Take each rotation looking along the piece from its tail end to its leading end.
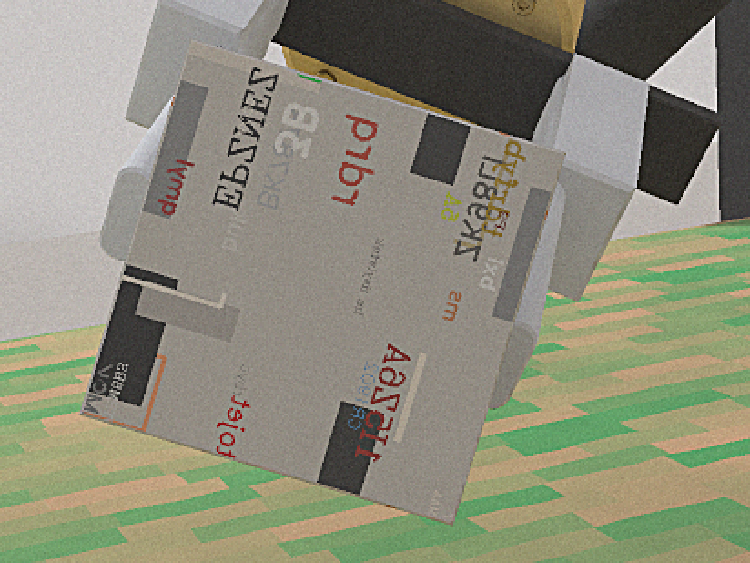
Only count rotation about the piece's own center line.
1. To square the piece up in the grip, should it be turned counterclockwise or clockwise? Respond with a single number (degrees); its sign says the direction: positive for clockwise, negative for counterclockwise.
-5
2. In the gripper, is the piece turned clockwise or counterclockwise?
Clockwise
